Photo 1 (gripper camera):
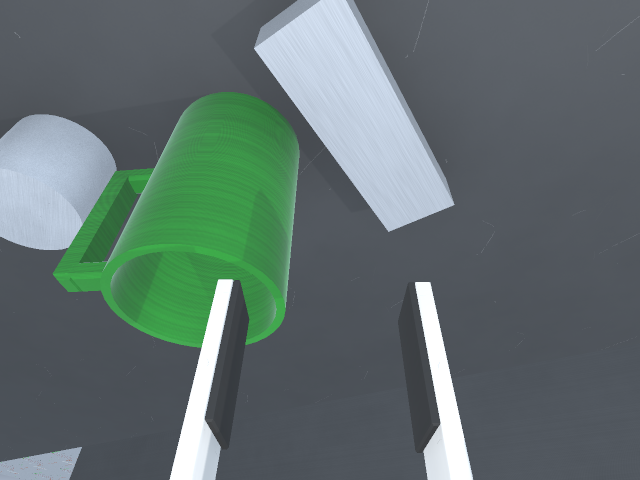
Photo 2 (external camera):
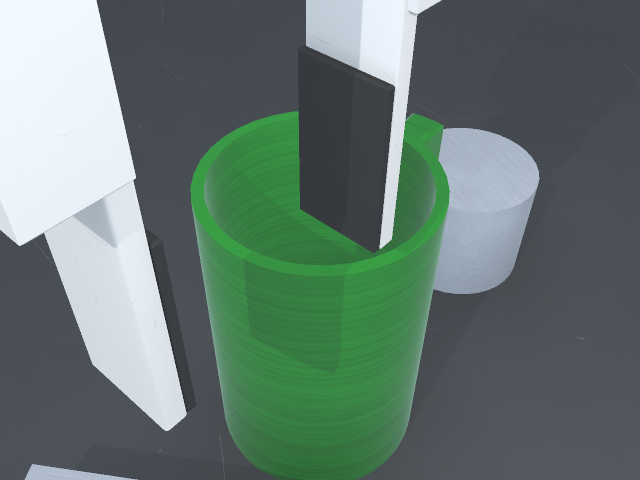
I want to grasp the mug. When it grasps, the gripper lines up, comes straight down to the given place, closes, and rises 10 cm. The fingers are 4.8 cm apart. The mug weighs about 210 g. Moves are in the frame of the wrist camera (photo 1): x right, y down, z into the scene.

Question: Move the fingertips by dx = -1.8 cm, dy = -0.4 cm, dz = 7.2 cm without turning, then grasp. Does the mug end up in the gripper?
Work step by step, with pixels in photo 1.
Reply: Open fingertips: (237, 269) and (335, 270)
Their height above the table: 6.6 cm
Way in: a finger hits the mug at (226, 346).
Answer: No.

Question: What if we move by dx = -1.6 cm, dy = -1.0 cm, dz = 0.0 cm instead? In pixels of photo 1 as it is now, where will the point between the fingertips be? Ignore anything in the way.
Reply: (271, 267)

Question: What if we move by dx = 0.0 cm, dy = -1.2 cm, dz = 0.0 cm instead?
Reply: (323, 263)

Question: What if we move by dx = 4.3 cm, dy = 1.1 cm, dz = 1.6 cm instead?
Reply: (448, 326)

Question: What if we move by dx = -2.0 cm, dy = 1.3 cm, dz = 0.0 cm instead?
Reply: (259, 342)

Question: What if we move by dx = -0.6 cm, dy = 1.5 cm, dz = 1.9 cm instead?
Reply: (306, 334)

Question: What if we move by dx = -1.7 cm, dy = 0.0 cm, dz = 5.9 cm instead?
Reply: (284, 281)

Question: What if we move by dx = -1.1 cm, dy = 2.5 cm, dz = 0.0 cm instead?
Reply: (287, 382)
